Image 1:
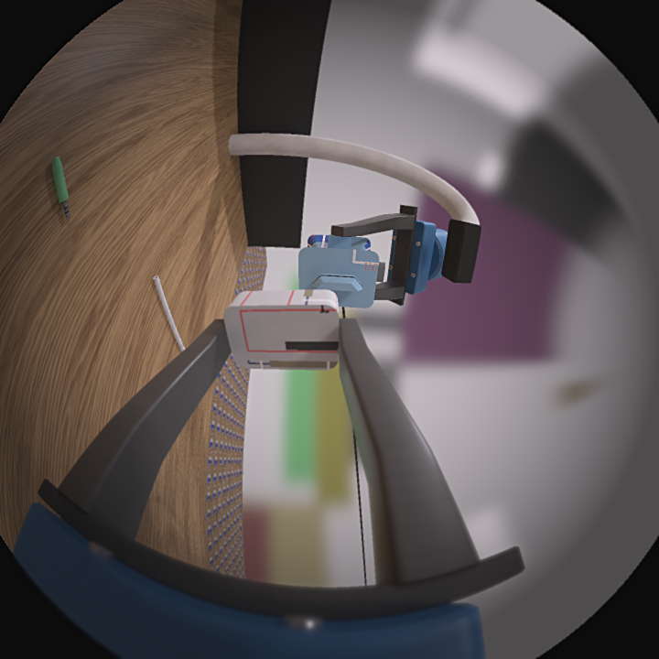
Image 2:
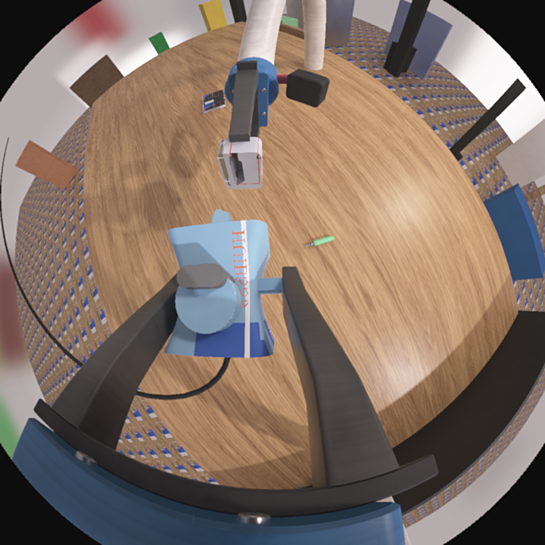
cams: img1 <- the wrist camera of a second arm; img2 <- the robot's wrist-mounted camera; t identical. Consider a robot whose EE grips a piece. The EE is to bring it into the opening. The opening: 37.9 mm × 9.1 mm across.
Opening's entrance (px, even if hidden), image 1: (290, 326)
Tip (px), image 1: (337, 286)
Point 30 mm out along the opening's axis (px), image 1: (297, 302)
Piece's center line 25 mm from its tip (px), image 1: (337, 274)
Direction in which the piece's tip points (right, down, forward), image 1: [-0.04, 0.54, -0.84]
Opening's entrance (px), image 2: (237, 172)
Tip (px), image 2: (227, 221)
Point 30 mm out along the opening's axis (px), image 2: (234, 204)
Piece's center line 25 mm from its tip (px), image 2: (226, 263)
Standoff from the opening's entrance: 54.4 mm
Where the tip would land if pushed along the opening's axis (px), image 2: (234, 151)
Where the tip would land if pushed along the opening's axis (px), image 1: (340, 325)

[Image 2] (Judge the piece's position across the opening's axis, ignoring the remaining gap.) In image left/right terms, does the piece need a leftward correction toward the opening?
No

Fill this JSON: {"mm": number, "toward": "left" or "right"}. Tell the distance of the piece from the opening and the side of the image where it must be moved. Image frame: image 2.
{"mm": 3.9, "toward": "right"}

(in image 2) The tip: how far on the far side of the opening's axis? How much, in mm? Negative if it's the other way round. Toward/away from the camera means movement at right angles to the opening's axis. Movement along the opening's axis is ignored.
-23.8

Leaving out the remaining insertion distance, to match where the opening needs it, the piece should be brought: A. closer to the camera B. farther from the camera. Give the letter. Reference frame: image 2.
B

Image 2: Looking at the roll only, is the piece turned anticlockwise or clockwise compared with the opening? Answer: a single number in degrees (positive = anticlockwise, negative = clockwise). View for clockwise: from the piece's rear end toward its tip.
2.5

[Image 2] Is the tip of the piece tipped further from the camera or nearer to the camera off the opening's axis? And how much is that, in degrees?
2.8 degrees further

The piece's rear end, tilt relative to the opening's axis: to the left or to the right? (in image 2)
Right

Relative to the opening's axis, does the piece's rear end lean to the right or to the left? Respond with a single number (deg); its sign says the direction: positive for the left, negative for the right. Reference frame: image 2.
-2.0
